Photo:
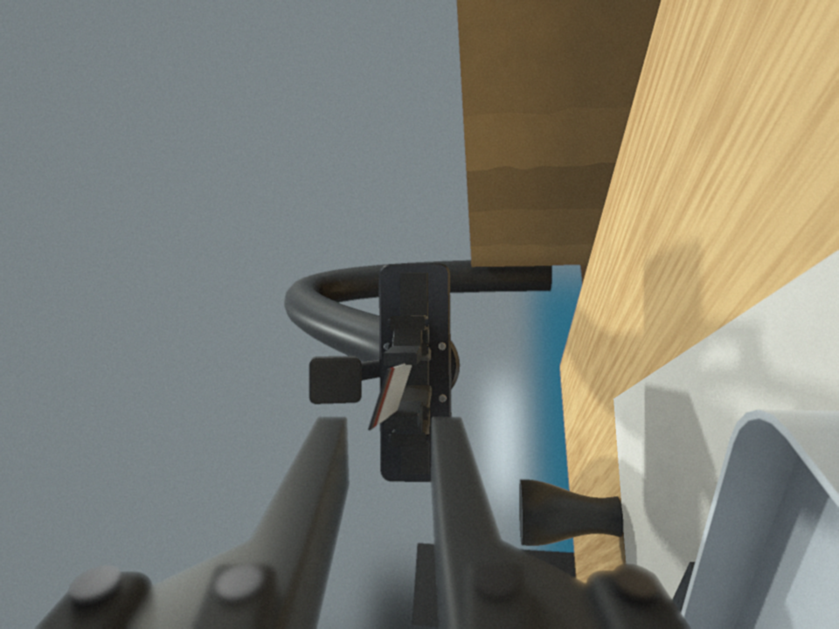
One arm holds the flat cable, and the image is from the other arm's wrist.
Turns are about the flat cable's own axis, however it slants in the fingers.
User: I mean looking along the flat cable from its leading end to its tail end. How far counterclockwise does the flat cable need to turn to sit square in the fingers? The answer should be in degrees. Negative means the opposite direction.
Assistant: 19
